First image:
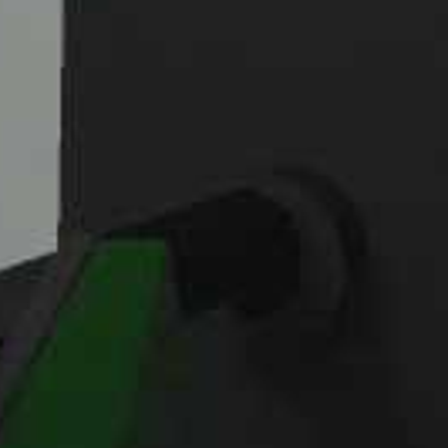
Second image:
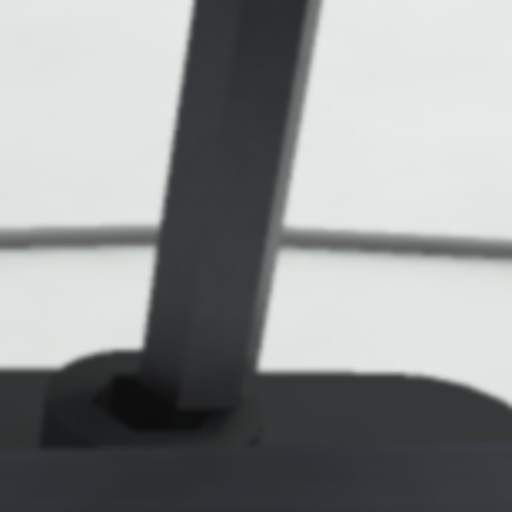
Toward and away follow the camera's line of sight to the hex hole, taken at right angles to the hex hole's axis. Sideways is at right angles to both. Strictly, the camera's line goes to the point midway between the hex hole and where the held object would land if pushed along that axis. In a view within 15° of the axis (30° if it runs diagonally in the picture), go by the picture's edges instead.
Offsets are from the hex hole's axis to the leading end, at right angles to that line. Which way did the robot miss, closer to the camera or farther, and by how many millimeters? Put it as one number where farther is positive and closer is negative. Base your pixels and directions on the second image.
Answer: +1 mm

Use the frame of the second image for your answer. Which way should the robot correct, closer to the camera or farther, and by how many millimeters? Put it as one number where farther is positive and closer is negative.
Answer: -1 mm

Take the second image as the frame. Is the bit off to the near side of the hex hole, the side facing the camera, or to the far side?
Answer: far

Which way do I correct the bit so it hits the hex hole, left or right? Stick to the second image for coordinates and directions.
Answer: left

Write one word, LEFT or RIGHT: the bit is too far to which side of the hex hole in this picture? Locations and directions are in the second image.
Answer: RIGHT
